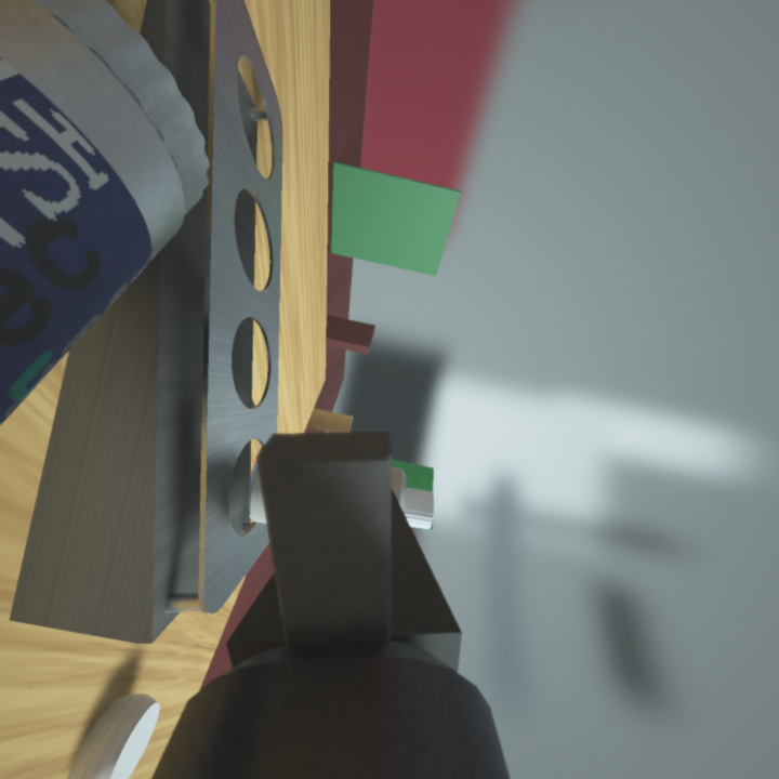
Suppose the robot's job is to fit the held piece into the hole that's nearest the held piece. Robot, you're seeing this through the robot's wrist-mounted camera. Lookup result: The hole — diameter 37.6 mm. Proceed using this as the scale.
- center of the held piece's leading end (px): (262,483)
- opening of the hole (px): (251,484)
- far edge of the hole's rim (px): (268,484)
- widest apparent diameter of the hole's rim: 98 px
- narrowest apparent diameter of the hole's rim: 37 px
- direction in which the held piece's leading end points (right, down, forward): [-0.99, -0.16, 0.00]
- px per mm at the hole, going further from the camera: 1.0
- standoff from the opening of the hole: 5.2 mm
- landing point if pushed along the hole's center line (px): (249,482)
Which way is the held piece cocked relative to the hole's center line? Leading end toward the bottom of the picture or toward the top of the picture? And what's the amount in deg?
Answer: 8° up
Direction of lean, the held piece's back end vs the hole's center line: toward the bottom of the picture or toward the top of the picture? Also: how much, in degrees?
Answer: 8° down
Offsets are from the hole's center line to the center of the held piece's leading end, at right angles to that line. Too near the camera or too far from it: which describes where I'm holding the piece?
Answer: Too near the camera.
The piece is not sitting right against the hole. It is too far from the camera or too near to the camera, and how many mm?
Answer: Too near to the camera, by 2.4 mm.
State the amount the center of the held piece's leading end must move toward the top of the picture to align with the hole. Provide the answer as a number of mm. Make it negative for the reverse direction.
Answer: -0.6
